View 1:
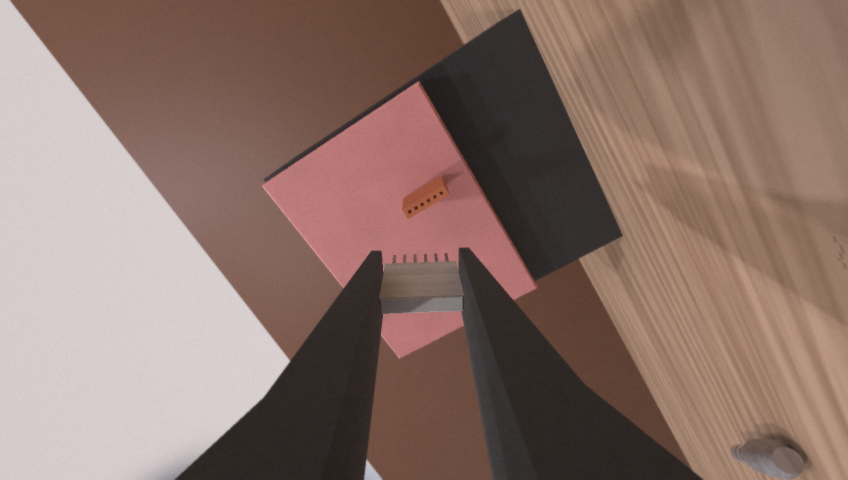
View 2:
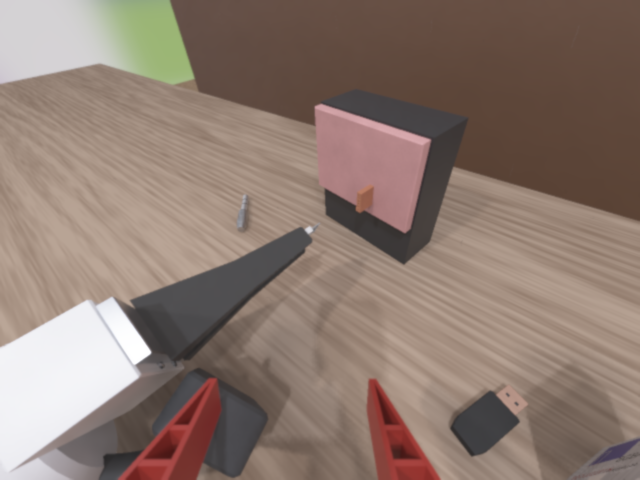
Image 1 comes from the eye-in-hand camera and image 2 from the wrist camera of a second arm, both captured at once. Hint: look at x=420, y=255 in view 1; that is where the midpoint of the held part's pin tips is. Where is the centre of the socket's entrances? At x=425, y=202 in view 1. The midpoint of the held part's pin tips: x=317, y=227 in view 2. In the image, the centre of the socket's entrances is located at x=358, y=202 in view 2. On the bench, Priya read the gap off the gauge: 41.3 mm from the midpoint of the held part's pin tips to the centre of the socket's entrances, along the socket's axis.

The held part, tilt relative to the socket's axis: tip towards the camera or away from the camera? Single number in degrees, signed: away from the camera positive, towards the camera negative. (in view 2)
0.0
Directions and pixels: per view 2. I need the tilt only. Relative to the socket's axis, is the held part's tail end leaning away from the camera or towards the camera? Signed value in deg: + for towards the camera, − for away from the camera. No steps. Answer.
0.0
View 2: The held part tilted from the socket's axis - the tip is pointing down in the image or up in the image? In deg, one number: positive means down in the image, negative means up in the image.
-1.9
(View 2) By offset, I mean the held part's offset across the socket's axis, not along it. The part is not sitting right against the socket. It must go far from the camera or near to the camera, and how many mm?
Far from the camera, by 2.0 mm.
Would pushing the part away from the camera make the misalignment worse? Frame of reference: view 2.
No
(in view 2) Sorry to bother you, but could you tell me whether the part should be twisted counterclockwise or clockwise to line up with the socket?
Counterclockwise
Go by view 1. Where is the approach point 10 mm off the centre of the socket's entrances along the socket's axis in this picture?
x=426, y=212
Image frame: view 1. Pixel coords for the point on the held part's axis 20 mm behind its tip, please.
x=421, y=294
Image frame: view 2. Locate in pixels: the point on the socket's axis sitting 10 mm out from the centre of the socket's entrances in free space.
x=349, y=208
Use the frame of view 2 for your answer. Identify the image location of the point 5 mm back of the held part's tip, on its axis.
x=311, y=231
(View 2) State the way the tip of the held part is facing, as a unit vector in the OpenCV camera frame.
[0.72, -0.52, 0.46]
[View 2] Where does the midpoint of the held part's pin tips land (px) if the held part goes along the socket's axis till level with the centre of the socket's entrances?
x=359, y=200
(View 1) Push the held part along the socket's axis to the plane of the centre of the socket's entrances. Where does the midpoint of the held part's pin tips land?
x=419, y=204
